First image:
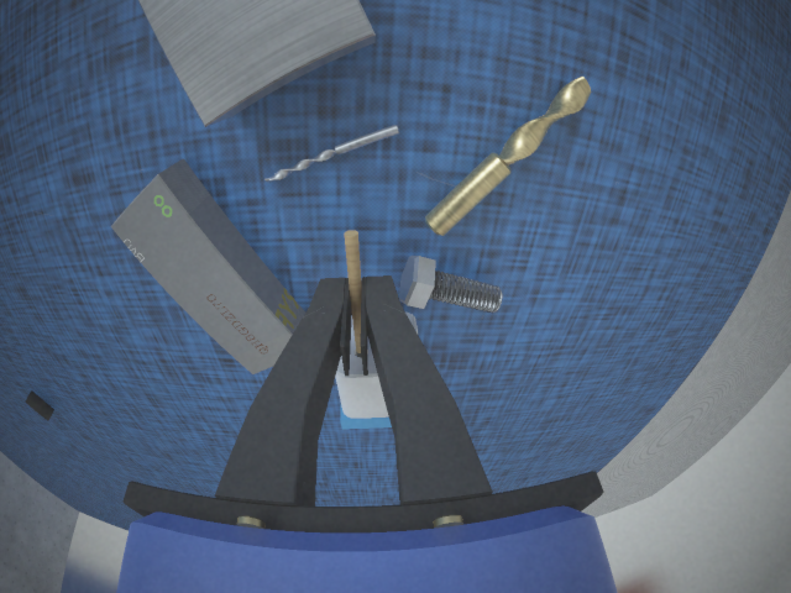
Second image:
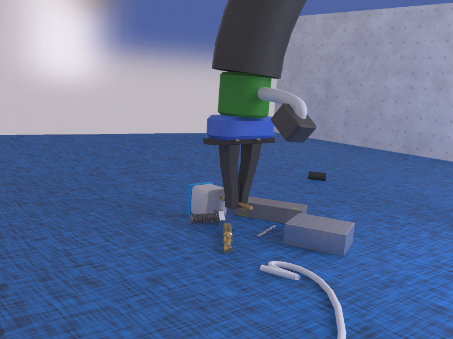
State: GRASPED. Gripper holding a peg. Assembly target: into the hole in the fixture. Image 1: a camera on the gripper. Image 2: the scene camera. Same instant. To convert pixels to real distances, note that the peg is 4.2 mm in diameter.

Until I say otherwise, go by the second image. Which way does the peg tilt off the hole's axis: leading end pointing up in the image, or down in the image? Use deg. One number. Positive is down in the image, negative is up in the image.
0
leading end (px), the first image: (361, 349)
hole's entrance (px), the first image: (361, 352)
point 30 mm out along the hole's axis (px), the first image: (355, 289)
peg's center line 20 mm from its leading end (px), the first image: (357, 309)
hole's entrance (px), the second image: (221, 198)
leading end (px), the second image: (222, 198)
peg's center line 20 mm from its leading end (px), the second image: (233, 202)
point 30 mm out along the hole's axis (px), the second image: (238, 203)
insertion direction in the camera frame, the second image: [-0.68, -0.17, 0.71]
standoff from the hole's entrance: 1.4 mm
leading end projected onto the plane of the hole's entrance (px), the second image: (221, 198)
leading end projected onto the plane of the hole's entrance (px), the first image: (361, 352)
